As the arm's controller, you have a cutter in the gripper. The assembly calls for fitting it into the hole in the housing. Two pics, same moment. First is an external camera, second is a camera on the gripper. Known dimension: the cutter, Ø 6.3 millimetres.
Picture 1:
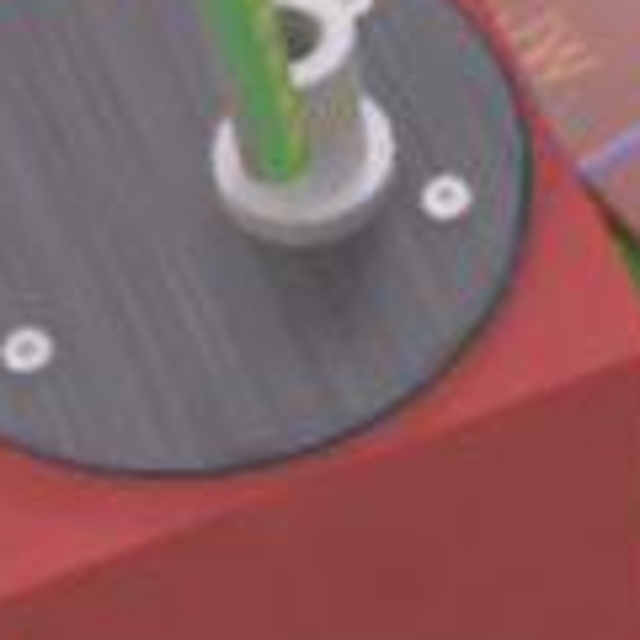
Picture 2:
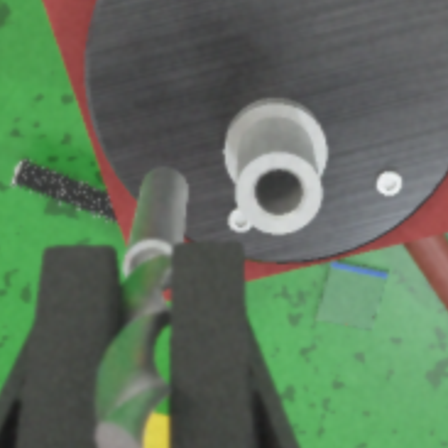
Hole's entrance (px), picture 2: (278, 193)
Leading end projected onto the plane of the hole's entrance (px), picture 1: (280, 177)
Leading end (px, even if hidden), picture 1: (277, 160)
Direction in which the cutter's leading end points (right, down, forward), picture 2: [-0.10, -0.33, 0.94]
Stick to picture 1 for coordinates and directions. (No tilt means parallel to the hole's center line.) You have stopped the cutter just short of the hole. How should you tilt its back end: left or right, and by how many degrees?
Right, 3.3°
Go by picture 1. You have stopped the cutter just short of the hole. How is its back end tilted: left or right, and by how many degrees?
Left, 3.3°
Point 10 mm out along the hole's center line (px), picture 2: (280, 219)
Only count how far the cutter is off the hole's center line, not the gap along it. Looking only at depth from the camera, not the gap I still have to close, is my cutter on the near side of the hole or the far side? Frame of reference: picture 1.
It's on the near side.
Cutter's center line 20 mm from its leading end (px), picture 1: (239, 21)
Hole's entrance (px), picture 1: (283, 31)
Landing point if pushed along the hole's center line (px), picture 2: (166, 181)
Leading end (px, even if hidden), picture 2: (164, 187)
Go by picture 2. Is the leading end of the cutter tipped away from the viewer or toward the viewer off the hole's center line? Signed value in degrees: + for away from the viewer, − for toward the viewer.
3.5
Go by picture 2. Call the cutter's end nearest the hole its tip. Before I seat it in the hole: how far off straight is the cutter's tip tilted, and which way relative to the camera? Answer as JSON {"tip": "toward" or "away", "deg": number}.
{"tip": "away", "deg": 3.5}
